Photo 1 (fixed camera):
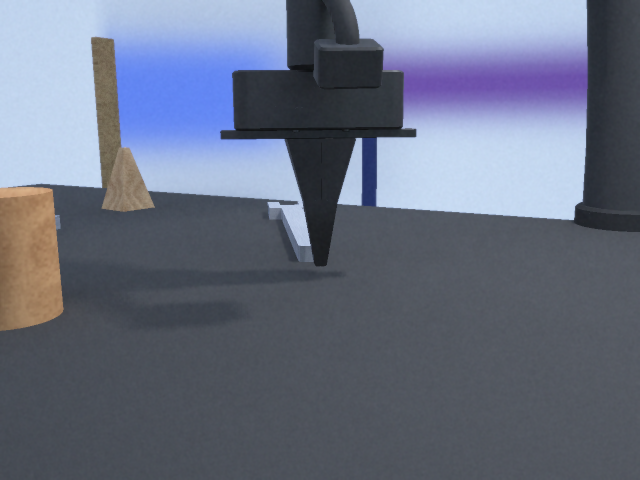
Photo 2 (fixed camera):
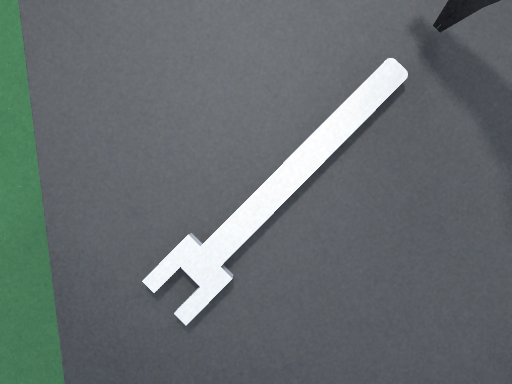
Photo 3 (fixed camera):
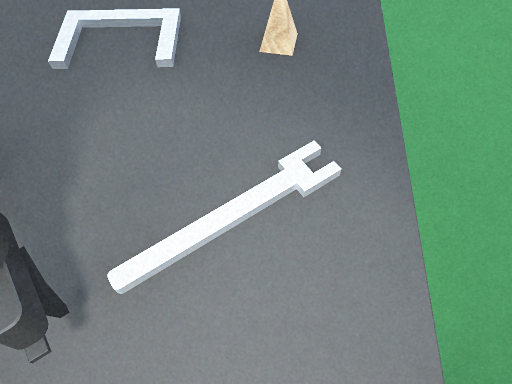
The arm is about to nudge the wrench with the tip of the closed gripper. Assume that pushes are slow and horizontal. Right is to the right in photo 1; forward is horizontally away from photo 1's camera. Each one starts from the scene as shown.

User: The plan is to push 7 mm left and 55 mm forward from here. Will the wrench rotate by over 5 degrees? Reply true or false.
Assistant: false

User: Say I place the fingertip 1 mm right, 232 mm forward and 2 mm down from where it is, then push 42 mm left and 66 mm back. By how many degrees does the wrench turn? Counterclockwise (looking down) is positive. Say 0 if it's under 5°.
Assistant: 0

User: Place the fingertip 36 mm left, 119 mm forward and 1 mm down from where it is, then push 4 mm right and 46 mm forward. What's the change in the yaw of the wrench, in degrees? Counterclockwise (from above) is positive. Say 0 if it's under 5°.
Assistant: 0

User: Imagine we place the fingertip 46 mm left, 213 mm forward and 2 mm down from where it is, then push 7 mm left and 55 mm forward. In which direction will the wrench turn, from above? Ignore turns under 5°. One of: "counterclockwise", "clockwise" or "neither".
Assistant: neither
